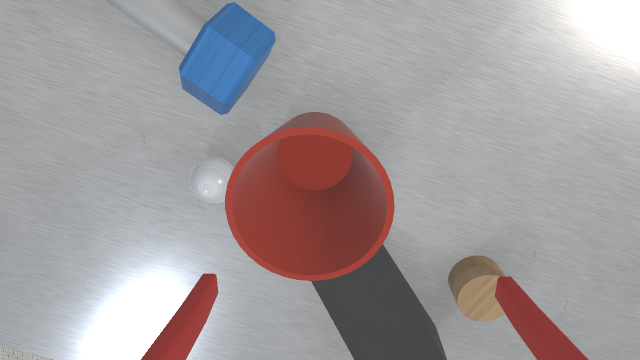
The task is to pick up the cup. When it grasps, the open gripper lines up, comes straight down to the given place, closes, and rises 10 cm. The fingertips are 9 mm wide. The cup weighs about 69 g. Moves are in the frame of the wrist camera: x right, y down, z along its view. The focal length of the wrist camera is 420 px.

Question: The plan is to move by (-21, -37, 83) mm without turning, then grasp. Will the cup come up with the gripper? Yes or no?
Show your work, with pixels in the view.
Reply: Open fingertips: (215, 179) and (394, 180)
Their height above the table: 59 mm
Way in: clear.
The fingers overlap it by 30 mm from their tips.
Width at the pads: 78 mm
Once gripped, the pads press on it about 10° from head-on.
Weight: about 69 g
Center of mass: (312, 175), 5 mm horizontally from the middle of where it's gripped
The pads can hold that.
Answer: Yes

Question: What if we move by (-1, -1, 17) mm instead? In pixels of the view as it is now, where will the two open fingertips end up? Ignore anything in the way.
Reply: (224, 270) and (474, 273)

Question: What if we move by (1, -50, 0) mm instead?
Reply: (221, 143) and (499, 145)

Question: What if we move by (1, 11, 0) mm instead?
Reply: (221, 314) and (500, 317)

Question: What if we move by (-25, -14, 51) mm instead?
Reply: (191, 227) and (397, 229)

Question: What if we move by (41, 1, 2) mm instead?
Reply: (332, 284) and (608, 287)

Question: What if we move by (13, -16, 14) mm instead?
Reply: (261, 233) and (515, 236)

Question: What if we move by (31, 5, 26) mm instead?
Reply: (306, 280) and (544, 282)
